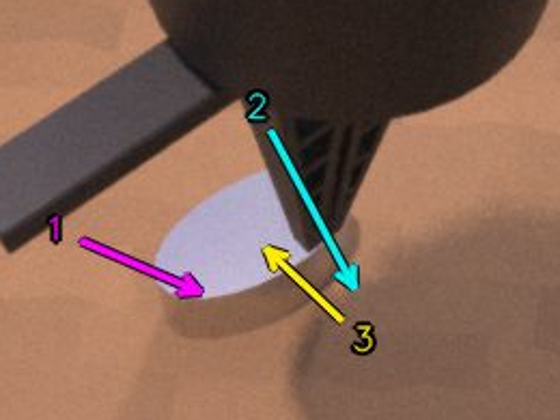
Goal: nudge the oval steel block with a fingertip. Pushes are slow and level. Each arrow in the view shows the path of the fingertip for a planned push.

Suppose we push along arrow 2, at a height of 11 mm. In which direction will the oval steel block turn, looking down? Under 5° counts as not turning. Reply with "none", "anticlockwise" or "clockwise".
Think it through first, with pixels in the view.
The push goes from (271, 132) to (353, 286).
In the view, it goes mostly down.
The center of mass is at (255, 253). Projected to the push's height, it's at (255, 262).
The push's line passes right of the center of mass.
Pushing down, right of the center of mass, turns it clockwise.
Answer: clockwise
